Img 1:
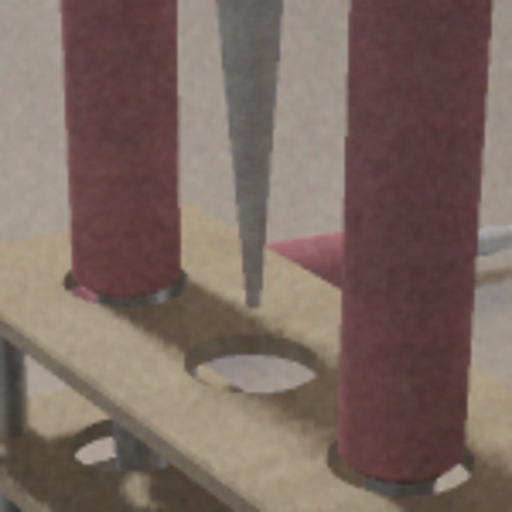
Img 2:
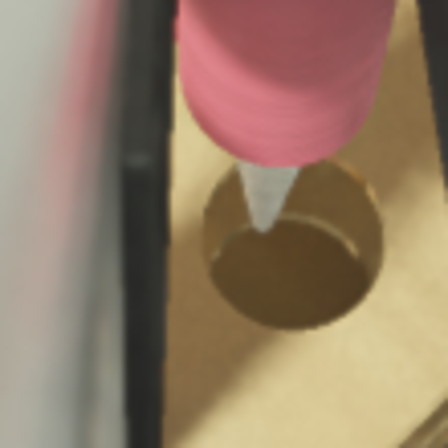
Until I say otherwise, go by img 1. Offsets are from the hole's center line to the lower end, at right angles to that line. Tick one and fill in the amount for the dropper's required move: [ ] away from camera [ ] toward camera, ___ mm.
Toward camera, 2.3 mm
